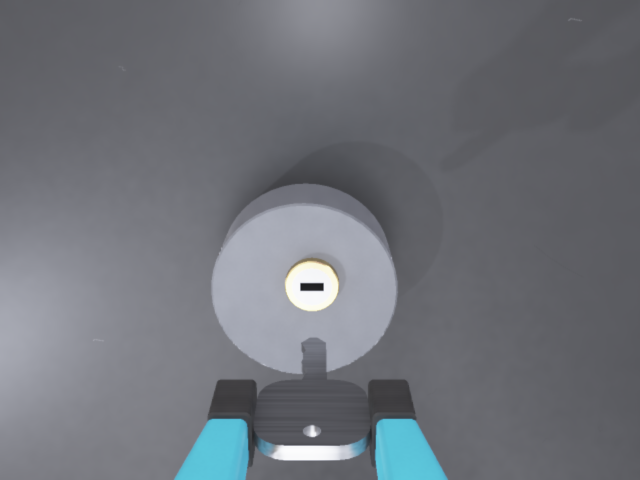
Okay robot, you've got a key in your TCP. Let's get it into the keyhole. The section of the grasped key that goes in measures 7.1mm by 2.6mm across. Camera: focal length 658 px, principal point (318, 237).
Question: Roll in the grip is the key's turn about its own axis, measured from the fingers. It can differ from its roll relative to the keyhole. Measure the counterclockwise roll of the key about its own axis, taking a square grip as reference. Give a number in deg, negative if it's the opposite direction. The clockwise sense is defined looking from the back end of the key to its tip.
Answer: 0
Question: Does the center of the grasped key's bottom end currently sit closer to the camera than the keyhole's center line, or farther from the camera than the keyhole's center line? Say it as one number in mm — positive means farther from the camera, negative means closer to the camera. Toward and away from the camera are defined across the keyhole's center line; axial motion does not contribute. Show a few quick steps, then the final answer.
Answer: Tip at (313, 341), keyhole at (312, 287)
Gap along the axis ≈ 31.1 mm
Pushed straight in, it lands at (314, 296)
Its miss has a component of 9.1 px farther from the camera
Scale that way ≈ 2.79 px/mm
Offset = 9.1 / 2.79 = 3.3 mm
=> 3.3
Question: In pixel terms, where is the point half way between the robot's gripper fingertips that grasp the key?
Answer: (312, 405)
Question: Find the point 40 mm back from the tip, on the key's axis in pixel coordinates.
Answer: (312, 426)
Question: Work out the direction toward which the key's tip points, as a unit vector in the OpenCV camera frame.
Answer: [0.00, -0.33, 0.94]
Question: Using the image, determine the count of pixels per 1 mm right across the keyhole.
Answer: 3.0
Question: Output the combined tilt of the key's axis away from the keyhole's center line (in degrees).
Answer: 0 degrees
